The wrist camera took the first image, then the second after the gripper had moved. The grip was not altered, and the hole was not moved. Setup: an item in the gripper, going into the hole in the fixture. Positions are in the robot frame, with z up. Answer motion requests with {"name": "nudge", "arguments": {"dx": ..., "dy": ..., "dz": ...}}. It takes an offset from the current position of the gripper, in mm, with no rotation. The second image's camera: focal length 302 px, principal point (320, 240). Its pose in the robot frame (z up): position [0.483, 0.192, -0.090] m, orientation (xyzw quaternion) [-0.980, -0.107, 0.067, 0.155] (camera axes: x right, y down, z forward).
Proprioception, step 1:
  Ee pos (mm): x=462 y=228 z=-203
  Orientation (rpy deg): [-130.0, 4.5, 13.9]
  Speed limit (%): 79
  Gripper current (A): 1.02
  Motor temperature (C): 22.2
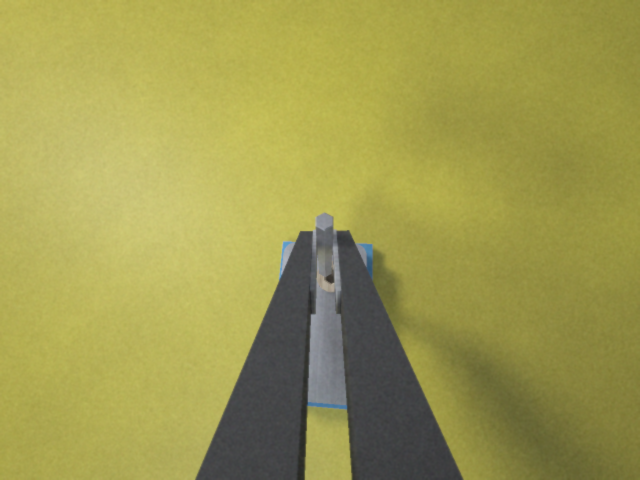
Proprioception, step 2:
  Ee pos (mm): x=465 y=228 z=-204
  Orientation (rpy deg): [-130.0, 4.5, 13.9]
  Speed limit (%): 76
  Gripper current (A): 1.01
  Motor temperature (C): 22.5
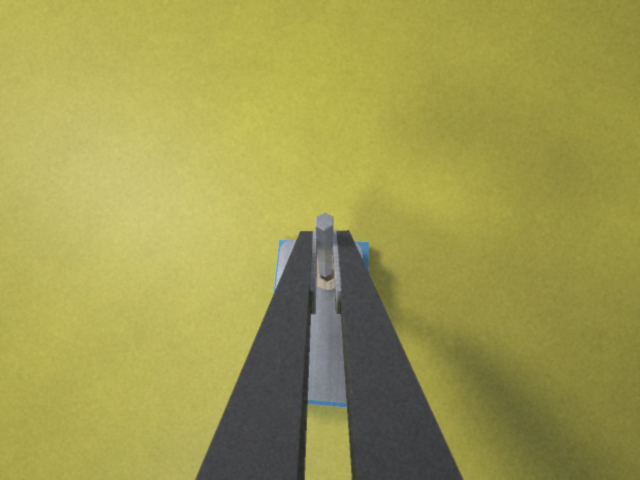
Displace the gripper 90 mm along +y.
{"name": "nudge", "arguments": {"dx": 0, "dy": 90, "dz": 0}}
